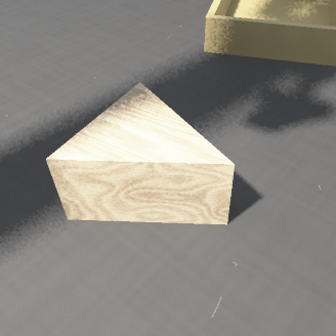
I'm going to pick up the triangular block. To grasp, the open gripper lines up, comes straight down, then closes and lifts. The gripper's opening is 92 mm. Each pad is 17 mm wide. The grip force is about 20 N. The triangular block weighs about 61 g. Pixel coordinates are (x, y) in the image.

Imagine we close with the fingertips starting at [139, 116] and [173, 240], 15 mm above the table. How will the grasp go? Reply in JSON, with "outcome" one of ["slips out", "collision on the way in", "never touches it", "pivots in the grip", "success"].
{"outcome": "success"}
